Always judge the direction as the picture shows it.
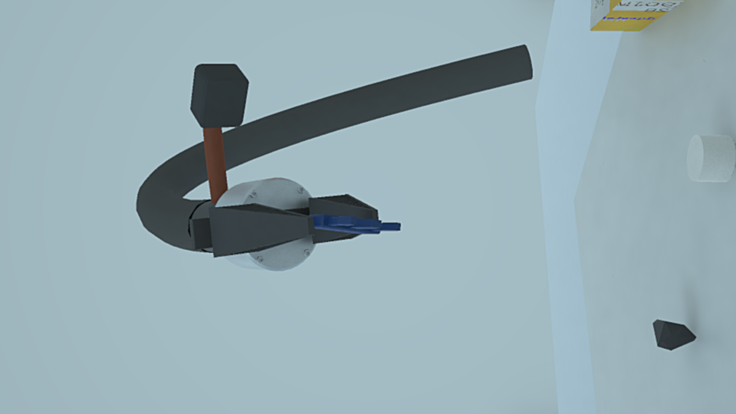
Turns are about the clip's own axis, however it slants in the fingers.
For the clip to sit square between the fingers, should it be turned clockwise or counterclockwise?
Counterclockwise
